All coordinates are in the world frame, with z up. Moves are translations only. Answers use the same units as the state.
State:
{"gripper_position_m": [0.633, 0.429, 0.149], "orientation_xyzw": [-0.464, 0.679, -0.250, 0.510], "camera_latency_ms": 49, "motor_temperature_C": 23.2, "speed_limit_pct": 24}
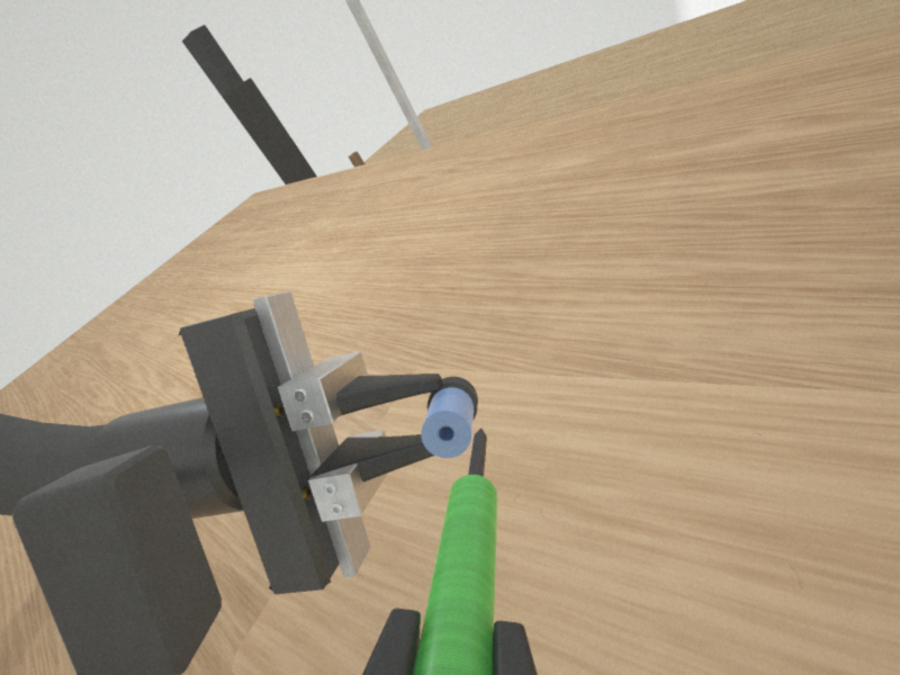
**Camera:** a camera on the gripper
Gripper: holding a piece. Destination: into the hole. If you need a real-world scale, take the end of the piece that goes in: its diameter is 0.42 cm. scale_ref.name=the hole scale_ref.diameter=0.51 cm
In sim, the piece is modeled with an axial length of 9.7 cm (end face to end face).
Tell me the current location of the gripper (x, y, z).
[0.633, 0.429, 0.149]
